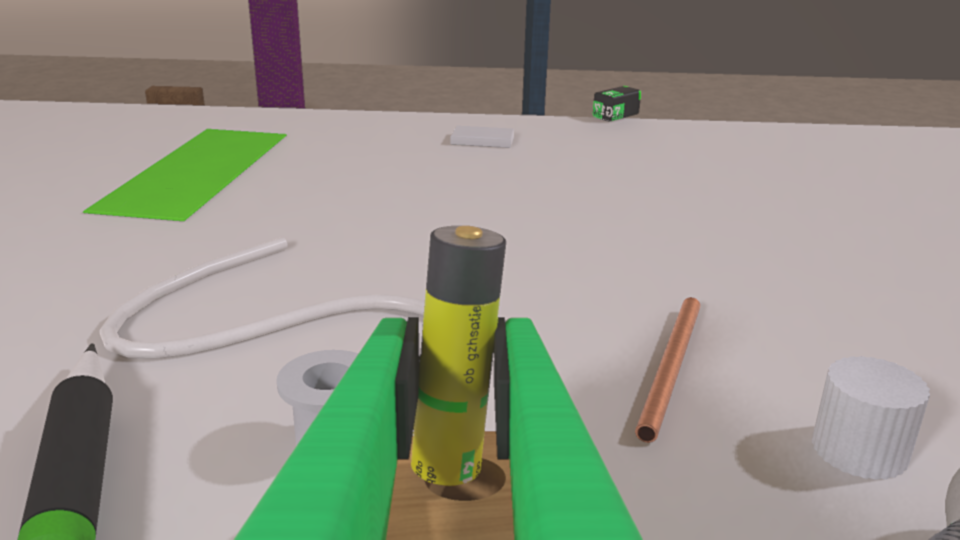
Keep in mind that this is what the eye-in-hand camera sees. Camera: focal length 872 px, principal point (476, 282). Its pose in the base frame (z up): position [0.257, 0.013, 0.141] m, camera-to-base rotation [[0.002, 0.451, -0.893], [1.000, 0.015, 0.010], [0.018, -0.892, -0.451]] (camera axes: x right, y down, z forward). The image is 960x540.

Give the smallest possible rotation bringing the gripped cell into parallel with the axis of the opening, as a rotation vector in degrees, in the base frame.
[6, 0, 1]
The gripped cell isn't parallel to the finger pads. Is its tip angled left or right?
Left
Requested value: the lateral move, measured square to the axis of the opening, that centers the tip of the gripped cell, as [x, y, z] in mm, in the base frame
[-0.7, 4.0, 0.0]
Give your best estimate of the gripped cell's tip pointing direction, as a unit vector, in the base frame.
[0.12, -0.08, -0.99]
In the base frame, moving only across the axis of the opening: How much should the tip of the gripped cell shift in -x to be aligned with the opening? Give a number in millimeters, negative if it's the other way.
1
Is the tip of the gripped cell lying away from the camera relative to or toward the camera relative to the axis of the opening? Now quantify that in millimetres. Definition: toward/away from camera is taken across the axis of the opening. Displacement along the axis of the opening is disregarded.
Toward, 1 mm
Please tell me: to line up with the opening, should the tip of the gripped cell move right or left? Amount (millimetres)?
Right, 4 mm
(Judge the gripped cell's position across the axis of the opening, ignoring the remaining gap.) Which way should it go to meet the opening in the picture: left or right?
Right
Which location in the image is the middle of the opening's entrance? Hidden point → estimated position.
(465, 477)
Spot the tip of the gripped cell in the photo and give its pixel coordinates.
(445, 467)
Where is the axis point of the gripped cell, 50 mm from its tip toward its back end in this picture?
(468, 235)
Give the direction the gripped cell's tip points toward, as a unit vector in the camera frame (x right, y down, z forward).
[-0.10, 0.93, 0.34]
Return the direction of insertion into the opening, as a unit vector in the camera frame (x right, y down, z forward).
[0.00, 0.94, 0.34]
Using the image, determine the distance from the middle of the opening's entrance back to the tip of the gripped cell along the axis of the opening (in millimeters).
3 mm
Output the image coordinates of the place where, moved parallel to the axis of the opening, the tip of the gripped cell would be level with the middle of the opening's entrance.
(445, 479)
